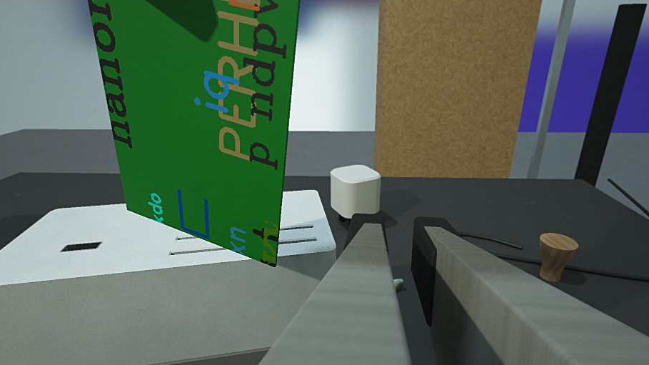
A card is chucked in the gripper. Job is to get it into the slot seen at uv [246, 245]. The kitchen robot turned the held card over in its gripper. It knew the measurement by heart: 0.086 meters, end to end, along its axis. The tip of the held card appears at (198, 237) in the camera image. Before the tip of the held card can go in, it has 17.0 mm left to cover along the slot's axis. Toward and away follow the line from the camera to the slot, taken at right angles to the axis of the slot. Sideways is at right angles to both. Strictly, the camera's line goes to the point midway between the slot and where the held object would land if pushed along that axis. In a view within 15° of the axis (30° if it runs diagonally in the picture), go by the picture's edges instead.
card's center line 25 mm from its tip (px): (193, 167)
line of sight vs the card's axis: 50 degrees
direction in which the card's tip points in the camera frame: [-0.15, 0.84, 0.52]
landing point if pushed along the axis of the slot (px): (205, 282)
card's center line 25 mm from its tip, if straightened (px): (185, 160)
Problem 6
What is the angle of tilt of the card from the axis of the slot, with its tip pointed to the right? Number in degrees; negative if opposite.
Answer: -5
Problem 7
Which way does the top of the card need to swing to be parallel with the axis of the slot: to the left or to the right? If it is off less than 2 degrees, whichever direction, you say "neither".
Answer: left
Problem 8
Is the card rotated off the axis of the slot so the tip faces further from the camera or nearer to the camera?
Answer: further
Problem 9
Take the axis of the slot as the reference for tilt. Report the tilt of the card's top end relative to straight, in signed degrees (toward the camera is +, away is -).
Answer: +12°
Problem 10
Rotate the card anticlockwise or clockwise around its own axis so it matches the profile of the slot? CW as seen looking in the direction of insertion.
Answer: anticlockwise
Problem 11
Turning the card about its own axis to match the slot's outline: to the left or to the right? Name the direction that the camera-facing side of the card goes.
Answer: right
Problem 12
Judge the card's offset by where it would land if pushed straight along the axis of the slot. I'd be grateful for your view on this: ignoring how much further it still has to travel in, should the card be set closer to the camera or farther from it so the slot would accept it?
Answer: farther
